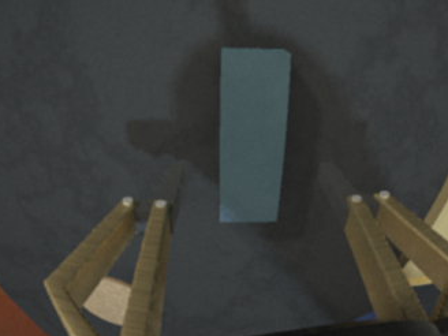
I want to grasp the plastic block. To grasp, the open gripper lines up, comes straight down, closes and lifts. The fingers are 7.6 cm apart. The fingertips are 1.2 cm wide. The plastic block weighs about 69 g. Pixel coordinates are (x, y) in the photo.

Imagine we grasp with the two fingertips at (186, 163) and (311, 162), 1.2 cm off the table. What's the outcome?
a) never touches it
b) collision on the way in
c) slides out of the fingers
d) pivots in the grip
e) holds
e
